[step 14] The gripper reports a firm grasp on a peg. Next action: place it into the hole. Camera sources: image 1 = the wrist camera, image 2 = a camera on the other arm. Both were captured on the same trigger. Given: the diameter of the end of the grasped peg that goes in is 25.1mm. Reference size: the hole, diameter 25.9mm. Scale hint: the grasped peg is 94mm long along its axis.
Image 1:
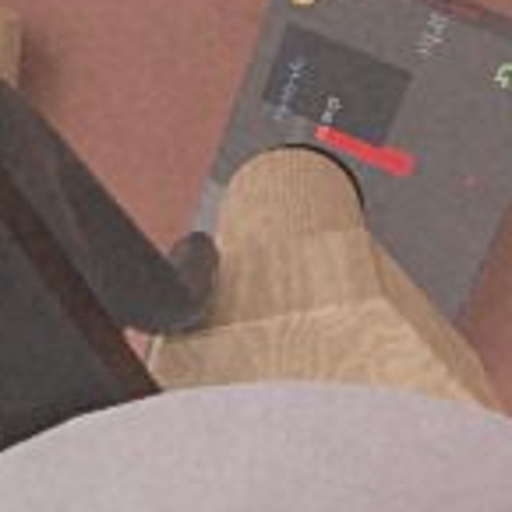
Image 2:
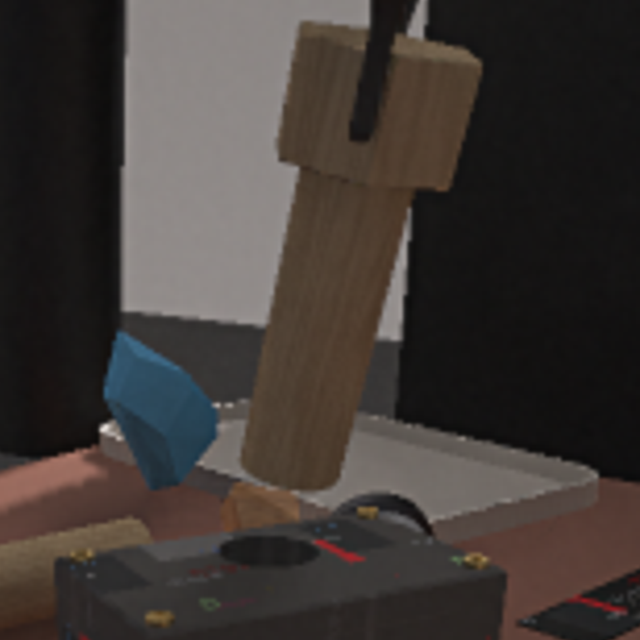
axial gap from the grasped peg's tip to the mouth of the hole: 21.3 mm
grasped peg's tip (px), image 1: (290, 217)
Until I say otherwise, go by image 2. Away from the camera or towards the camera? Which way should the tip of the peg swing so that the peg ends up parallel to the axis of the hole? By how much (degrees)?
towards, 10 degrees
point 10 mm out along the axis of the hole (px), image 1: (288, 220)
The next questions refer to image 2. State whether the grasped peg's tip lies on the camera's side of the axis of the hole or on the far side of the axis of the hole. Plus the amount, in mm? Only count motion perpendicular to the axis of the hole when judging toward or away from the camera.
far side, 1.0 mm
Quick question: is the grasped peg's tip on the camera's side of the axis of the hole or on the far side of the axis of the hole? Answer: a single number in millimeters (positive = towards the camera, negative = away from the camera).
-1.0
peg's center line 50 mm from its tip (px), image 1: (297, 319)
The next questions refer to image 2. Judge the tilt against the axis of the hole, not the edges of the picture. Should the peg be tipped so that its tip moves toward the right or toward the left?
Its tip should move toward the right.
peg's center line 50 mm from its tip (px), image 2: (336, 263)
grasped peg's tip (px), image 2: (289, 468)
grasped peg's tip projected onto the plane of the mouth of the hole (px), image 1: (314, 190)
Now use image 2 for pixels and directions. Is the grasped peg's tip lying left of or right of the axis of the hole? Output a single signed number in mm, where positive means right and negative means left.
4.6
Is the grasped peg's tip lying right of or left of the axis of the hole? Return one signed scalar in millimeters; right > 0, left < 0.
4.6
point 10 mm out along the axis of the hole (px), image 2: (269, 512)
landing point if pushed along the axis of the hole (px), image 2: (286, 550)
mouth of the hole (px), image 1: (300, 208)
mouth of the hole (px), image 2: (268, 551)
